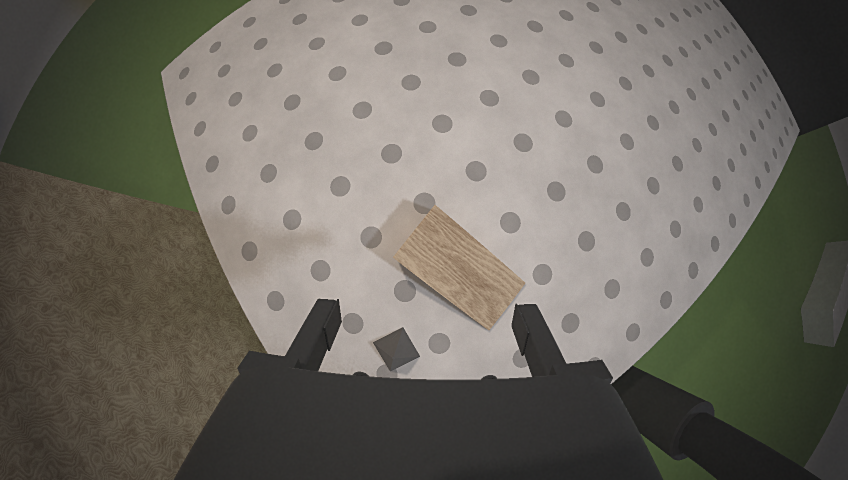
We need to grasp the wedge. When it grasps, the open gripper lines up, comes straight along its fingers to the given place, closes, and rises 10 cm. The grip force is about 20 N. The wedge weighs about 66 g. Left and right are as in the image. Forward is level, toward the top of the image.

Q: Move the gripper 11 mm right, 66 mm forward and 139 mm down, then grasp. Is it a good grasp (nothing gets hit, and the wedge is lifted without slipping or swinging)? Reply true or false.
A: false

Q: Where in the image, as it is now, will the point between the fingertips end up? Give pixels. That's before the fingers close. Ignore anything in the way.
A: (439, 215)

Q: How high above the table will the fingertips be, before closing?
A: 10 mm
